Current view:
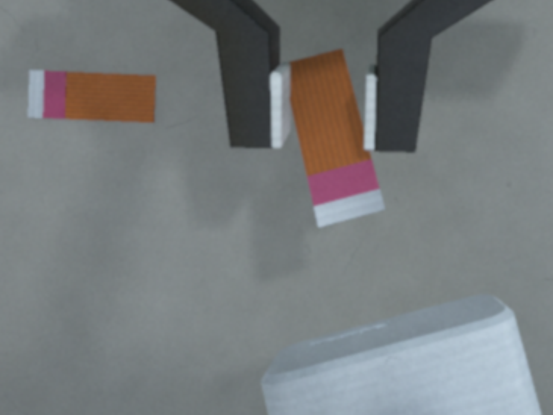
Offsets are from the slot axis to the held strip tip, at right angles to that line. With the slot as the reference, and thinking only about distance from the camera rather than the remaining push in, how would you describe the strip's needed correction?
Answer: Closer to the camera
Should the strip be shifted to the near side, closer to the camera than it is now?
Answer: Yes
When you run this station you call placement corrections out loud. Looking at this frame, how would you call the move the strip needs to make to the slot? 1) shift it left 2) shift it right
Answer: 1
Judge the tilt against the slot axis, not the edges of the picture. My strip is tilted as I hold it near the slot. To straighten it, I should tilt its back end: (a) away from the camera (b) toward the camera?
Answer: b
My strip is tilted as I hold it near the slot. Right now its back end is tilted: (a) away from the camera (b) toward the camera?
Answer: a
